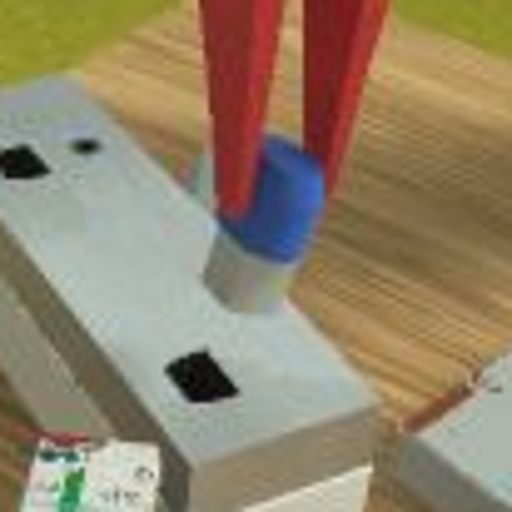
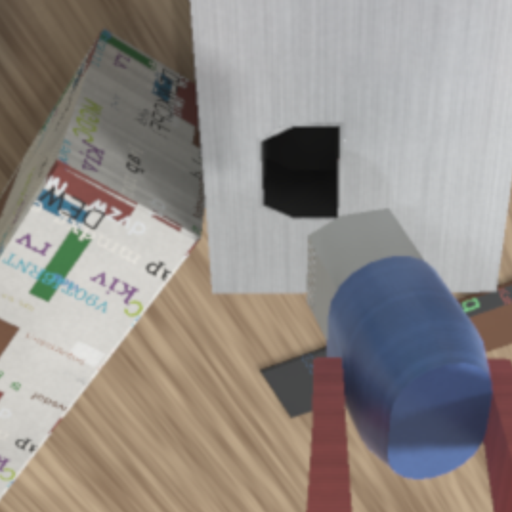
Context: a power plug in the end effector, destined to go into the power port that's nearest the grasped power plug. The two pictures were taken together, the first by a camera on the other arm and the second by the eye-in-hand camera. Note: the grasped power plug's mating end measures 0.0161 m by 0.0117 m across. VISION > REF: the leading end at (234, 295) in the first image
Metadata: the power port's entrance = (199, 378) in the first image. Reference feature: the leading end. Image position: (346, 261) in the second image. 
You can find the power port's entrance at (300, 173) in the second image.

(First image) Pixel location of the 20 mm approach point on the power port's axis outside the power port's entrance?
(205, 306)

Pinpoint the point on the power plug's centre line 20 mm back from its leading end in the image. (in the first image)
(264, 214)

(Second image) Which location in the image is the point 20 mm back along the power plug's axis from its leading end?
(396, 349)

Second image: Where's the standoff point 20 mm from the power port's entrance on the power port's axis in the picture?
(300, 247)

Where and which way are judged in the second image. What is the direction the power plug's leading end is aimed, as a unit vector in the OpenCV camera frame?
[-0.31, -0.60, 0.74]

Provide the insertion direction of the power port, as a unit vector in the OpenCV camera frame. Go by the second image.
[-0.02, -0.63, 0.78]

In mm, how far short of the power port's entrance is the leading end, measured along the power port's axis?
21.7 mm

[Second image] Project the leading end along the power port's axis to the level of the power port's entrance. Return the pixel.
(341, 180)

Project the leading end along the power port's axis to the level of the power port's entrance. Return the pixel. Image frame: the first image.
(227, 373)

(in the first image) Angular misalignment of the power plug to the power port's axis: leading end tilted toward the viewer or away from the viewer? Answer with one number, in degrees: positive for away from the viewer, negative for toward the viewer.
-10

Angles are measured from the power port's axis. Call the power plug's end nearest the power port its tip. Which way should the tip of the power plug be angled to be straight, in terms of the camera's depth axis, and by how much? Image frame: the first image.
Away from the camera, 10°

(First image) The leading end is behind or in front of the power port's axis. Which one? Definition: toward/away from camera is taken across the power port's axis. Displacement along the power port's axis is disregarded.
Behind

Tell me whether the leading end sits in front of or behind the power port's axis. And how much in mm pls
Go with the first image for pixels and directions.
2.4 mm behind

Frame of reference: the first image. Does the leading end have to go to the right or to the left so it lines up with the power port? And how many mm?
6.0 mm left

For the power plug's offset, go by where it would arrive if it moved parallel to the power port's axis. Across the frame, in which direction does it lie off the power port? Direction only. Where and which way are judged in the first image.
right

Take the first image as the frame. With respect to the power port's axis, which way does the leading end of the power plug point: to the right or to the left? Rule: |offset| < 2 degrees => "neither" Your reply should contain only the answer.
Left
